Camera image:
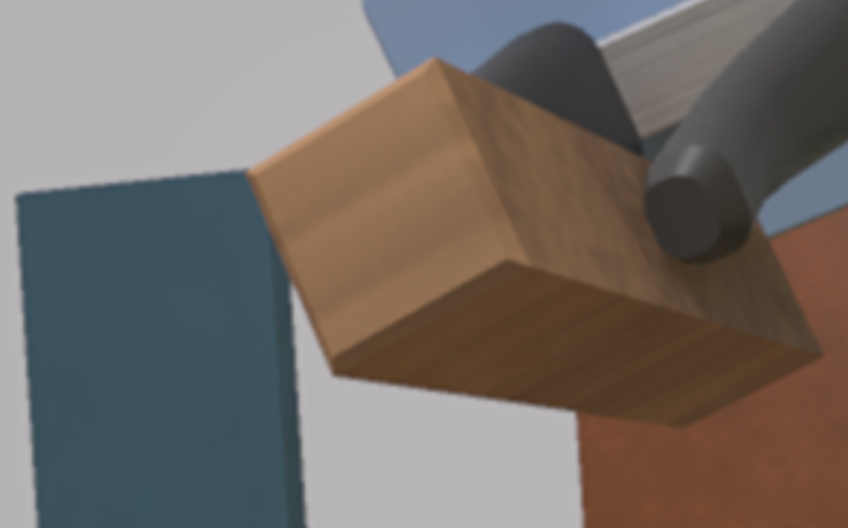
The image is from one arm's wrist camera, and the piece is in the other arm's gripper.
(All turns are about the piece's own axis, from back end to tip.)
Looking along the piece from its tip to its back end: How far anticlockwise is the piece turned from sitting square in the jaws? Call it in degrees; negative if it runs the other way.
6
